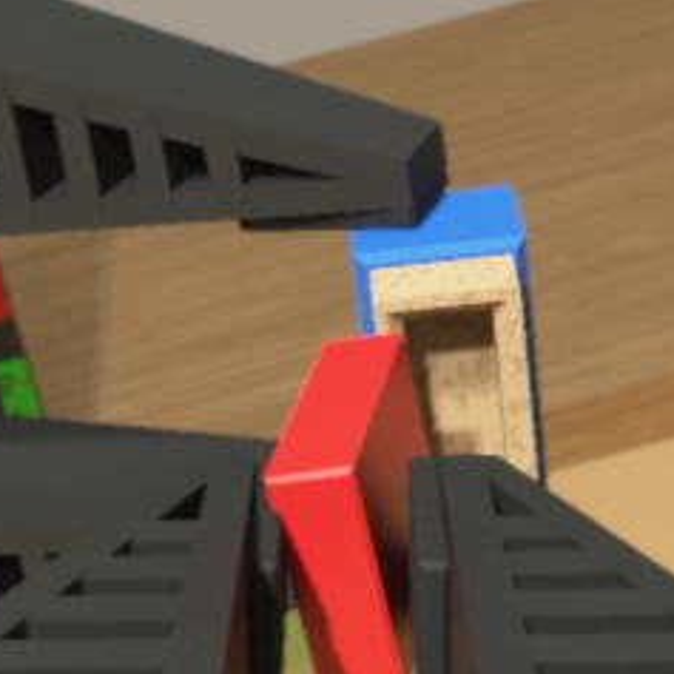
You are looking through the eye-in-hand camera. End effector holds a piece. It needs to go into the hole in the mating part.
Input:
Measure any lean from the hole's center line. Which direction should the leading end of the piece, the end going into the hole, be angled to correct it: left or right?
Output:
left
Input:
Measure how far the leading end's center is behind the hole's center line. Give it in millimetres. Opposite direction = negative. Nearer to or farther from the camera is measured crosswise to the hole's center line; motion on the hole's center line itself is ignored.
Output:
-3.7
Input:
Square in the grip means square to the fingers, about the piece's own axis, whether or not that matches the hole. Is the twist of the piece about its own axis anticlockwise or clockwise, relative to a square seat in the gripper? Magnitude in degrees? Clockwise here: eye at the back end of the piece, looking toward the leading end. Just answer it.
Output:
anticlockwise, 12°
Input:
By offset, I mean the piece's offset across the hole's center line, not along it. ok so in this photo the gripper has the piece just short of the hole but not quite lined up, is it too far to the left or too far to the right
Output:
too far to the left
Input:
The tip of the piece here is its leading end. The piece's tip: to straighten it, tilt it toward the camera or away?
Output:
Toward, by 3°.
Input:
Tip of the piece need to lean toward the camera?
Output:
Yes
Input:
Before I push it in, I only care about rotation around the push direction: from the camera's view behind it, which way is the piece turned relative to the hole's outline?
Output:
Counterclockwise
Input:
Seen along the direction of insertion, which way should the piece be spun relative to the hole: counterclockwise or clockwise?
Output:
It should be spun clockwise.
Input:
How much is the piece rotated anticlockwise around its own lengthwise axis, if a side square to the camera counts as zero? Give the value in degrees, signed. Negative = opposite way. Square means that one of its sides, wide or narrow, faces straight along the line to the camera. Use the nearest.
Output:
29
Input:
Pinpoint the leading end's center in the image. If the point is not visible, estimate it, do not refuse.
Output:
[387, 435]
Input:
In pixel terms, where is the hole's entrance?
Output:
[459, 421]
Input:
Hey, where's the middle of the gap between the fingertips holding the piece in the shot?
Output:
[347, 523]
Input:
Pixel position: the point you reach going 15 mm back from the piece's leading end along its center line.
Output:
[361, 513]
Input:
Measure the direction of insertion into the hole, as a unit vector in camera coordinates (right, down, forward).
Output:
[-0.01, -0.35, 0.94]
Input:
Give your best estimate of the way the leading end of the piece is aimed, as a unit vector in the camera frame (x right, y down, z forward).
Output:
[0.17, -0.32, 0.93]
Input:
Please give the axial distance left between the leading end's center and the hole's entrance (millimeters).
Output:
8.6 mm
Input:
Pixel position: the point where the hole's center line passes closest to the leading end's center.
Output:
[466, 464]
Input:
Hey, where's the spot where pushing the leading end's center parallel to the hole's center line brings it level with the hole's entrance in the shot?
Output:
[384, 393]
